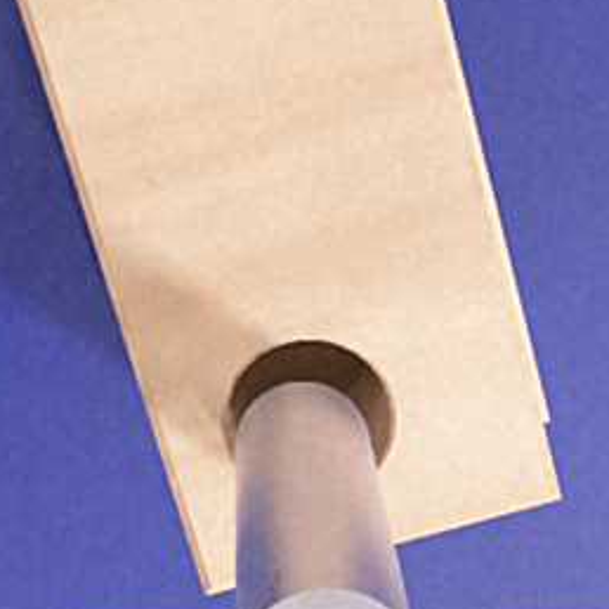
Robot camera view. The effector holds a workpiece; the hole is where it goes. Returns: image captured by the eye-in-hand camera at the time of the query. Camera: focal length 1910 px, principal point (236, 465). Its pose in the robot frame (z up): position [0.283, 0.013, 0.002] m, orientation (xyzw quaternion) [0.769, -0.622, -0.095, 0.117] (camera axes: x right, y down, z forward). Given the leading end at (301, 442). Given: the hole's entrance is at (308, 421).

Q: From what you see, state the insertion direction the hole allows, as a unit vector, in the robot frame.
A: [0.00, 0.00, -1.00]
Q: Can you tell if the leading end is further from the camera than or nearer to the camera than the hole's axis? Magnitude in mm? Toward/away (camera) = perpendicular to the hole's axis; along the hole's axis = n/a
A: 1.2 mm further
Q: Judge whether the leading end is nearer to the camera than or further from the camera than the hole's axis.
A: Further
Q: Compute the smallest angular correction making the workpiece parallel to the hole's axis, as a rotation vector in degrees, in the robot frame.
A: [0, 0, 0]
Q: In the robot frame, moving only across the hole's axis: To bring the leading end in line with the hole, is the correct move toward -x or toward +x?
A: +x
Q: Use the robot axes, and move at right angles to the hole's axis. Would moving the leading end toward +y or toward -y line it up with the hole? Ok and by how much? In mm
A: 0.4 mm -y
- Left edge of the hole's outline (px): (226, 431)
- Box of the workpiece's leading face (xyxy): [249, 391, 354, 492]
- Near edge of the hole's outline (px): (299, 341)
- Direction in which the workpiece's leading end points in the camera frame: [0.00, -0.30, 0.95]
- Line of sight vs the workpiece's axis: 17°
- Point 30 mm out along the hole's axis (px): (324, 538)
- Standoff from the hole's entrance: 2.2 mm
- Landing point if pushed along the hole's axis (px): (301, 435)
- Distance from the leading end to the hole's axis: 1.4 mm
